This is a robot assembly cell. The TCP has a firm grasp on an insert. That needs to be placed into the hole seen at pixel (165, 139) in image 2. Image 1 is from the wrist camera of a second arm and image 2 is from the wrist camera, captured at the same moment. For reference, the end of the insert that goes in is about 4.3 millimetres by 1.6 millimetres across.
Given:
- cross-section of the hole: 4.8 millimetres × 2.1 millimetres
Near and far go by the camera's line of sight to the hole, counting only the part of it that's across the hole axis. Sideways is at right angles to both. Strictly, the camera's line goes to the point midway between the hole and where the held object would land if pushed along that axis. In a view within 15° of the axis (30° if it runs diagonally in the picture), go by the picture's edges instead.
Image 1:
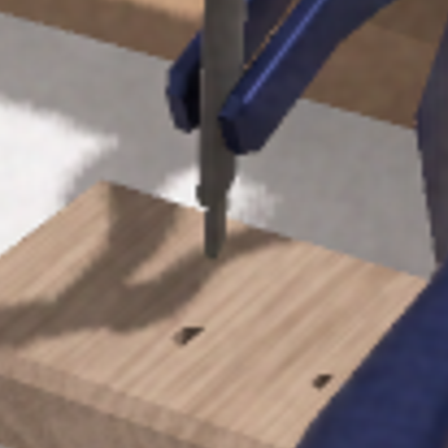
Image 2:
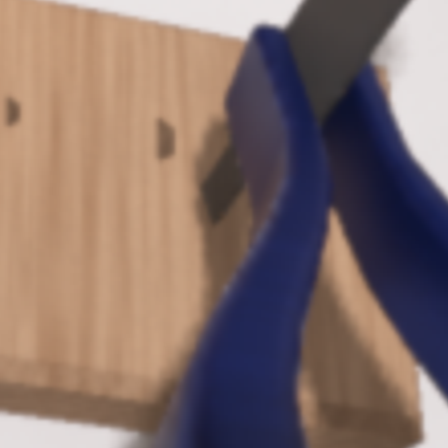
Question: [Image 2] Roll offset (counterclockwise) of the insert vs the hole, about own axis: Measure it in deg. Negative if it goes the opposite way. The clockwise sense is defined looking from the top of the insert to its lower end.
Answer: 13
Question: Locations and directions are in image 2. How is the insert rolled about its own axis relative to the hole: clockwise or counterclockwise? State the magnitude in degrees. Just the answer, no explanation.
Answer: counterclockwise, 13°
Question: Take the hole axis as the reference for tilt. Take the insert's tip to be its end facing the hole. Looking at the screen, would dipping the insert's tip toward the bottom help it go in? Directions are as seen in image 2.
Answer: No
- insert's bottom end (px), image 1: [213, 248]
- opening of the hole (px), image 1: [185, 335]
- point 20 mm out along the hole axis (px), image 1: [193, 173]
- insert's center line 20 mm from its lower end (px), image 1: [220, 102]
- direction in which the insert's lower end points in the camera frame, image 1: [-0.03, 0.79, 0.62]
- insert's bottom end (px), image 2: [212, 206]
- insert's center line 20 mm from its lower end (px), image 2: [296, 83]
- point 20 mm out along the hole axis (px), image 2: [257, 46]
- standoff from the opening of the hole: 5.6 mm
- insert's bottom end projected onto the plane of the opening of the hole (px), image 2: [187, 228]
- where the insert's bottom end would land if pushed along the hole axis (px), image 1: [211, 292]
